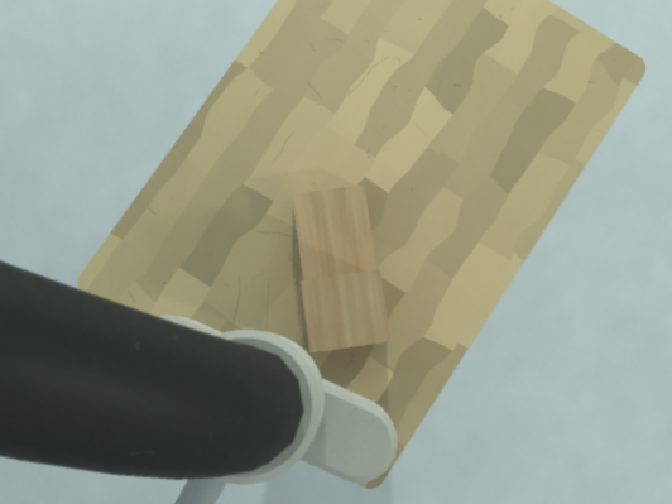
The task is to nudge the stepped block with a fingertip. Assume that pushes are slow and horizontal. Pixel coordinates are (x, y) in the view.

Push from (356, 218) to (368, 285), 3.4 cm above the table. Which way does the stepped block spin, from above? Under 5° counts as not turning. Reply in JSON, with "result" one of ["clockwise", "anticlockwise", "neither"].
{"result": "clockwise"}
